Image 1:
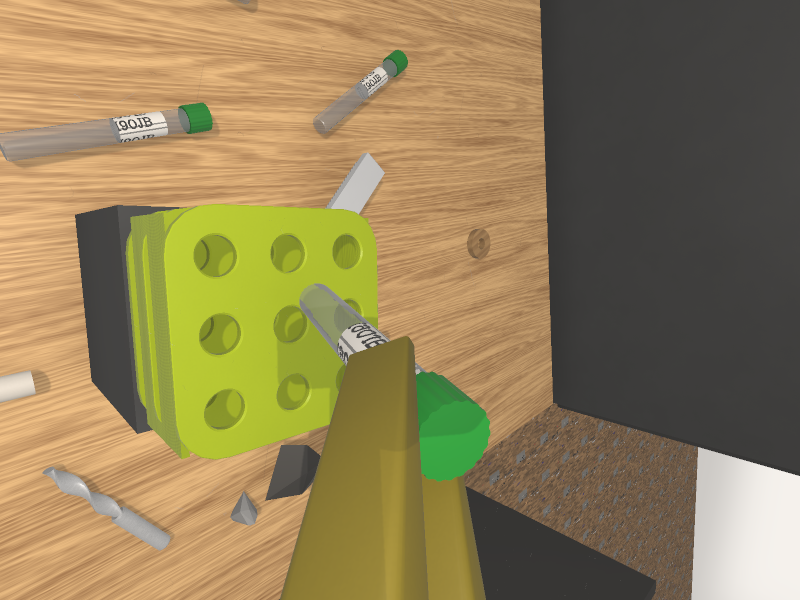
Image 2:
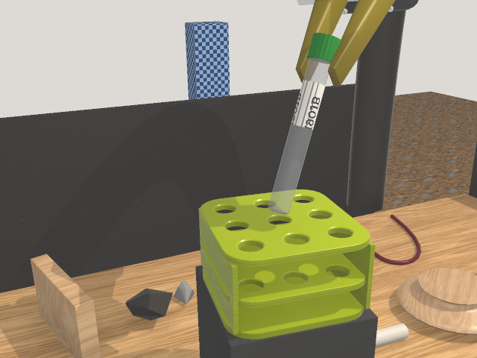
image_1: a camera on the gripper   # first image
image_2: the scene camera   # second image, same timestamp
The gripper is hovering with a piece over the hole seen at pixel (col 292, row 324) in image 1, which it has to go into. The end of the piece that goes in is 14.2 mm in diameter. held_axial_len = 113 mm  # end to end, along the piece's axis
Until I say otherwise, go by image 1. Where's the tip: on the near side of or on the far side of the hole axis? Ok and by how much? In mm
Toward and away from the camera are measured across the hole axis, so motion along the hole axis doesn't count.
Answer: Far side, 1.5 mm

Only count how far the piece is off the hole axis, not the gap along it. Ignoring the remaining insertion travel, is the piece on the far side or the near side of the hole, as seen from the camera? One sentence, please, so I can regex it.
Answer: It is on the far side.

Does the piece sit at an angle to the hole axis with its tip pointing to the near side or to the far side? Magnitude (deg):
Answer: Far side, 16 degrees

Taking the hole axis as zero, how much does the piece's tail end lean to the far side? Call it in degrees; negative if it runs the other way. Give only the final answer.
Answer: -16

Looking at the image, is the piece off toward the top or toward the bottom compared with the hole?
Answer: It's off toward the top of the image.

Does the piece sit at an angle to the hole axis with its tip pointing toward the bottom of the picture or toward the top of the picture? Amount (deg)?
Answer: Up, 13 degrees

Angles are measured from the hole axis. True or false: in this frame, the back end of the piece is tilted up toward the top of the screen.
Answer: False

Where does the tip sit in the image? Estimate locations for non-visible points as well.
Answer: [316, 299]

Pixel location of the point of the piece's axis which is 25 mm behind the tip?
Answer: [332, 316]

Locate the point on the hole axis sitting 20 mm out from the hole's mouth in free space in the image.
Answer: [317, 331]

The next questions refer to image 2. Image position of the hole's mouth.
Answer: [279, 219]

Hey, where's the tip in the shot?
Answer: [278, 211]

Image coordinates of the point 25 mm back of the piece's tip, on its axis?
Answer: [288, 174]

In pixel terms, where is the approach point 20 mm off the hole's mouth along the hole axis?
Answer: [279, 191]

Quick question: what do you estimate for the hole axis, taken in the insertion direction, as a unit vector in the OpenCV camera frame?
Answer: [0.01, 0.94, 0.35]

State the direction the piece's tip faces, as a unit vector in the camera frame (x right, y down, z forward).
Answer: [-0.26, 0.96, 0.13]

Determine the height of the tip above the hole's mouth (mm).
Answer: 11.4 mm

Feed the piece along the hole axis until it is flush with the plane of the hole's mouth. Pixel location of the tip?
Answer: [278, 227]

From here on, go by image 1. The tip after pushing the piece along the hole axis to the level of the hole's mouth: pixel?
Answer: [301, 297]

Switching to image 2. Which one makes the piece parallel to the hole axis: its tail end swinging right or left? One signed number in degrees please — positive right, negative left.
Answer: -15

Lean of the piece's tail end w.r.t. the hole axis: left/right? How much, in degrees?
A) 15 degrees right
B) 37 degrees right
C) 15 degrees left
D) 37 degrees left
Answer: A
